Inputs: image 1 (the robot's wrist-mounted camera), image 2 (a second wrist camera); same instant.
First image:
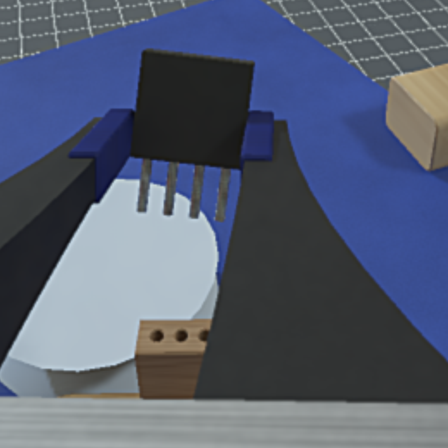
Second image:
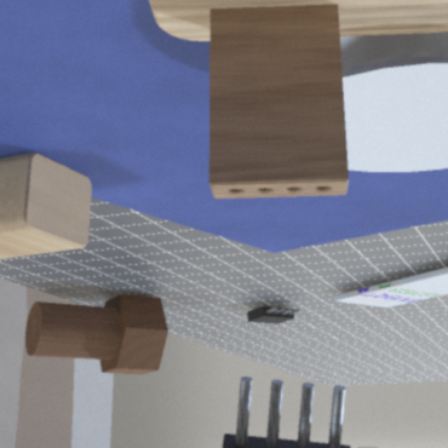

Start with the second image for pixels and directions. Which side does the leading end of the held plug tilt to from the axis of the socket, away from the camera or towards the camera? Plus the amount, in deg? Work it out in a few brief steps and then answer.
If it were straight, the held plug would be seen about 85° from end-on
It's seen about 113° from end-on
Its tail end leans 113 - 85 = 28° away from the camera, so its leading end points towards the camera
Final answer: 28° towards
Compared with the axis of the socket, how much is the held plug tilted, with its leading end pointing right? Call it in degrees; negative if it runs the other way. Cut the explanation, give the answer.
+7
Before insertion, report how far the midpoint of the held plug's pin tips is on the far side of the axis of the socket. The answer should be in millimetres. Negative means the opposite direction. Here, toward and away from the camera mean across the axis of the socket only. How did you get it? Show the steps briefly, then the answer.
The second image: leading end at [293, 383], socket at [279, 190]
The first image: leading end at [180, 215], socket at [193, 335]
Let g be the gap along the axis, d the offset away from the second image's camera, and s the offset to the right in the second image
s ≈ 1.3 mm
In the second image it looks 31.3 mm out along the axis: 0.96 g + 0.3 d = 31.3
In the first image it looks 21.7 mm out along the axis: 0.6 g + 0.79 d + 0.12 s = 21.7
Solving: g = 31.6 mm, d = 3.3 mm
Final answer: +3.3
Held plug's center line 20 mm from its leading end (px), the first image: [192, 114]
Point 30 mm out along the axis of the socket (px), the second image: [284, 369]
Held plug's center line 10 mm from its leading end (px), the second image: [287, 442]
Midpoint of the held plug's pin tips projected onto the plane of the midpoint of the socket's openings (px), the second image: [287, 195]
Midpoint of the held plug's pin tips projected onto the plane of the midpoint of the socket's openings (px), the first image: [188, 322]
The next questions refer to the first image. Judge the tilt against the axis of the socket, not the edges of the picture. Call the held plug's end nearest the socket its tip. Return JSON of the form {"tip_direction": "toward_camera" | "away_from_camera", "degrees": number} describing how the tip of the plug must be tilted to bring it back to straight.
{"tip_direction": "away_from_camera", "degrees": 27}
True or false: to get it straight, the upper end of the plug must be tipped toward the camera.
True
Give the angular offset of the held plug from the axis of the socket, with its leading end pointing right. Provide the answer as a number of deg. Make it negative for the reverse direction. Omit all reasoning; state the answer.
-11
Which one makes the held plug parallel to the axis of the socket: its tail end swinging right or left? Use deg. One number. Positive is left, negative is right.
+11
